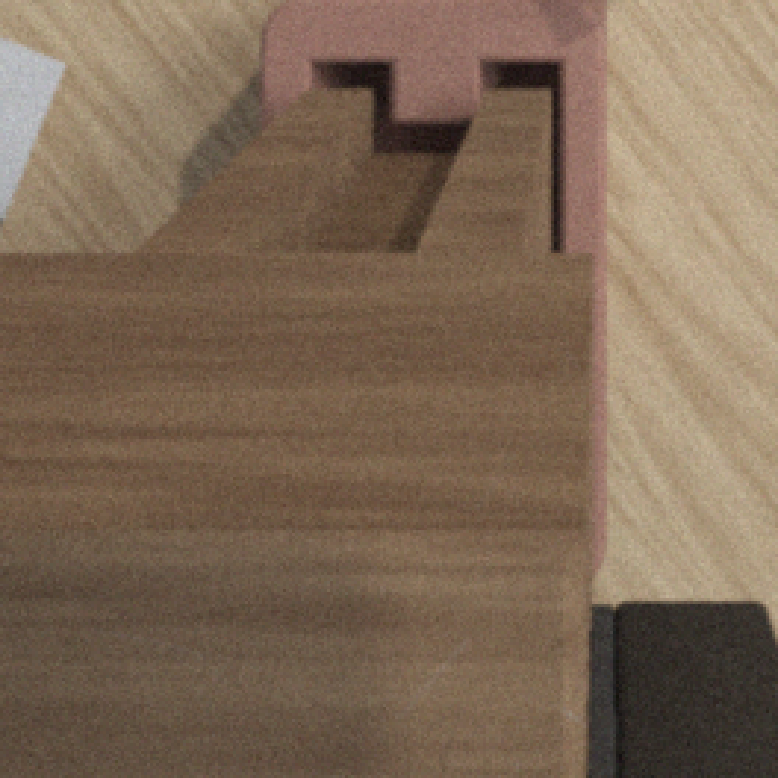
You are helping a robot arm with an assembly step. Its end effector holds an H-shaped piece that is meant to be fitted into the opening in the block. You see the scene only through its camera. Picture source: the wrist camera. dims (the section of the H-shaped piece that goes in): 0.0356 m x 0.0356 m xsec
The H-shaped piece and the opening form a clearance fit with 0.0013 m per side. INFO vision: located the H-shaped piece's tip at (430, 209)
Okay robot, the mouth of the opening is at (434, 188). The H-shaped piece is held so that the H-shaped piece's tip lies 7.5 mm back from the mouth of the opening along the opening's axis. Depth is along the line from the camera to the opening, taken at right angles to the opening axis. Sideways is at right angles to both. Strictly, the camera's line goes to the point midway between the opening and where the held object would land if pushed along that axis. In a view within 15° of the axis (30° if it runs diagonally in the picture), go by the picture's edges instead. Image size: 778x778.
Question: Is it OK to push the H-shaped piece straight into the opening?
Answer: Yes. It's lined up and straight, so slide it straight in.

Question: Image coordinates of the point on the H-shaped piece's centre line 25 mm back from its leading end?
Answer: (401, 274)

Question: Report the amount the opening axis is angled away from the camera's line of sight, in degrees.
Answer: 19

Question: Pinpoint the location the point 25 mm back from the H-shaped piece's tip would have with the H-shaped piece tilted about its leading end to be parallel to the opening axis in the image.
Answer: (401, 274)

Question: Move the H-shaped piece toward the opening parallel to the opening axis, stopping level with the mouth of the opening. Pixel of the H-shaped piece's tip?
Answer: (437, 193)

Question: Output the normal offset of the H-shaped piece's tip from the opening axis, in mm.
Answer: 0.8
